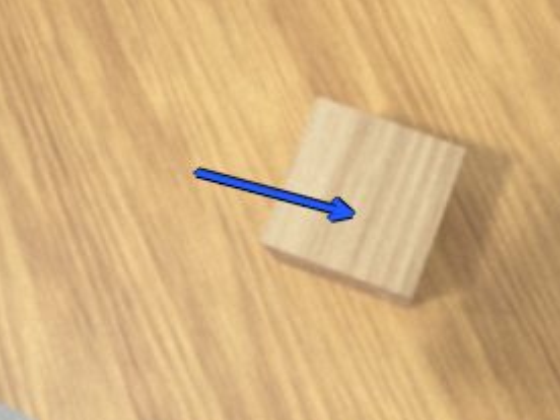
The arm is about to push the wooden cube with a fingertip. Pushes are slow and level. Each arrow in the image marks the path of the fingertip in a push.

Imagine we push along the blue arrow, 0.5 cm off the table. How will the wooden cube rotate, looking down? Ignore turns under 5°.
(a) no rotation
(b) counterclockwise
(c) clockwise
a
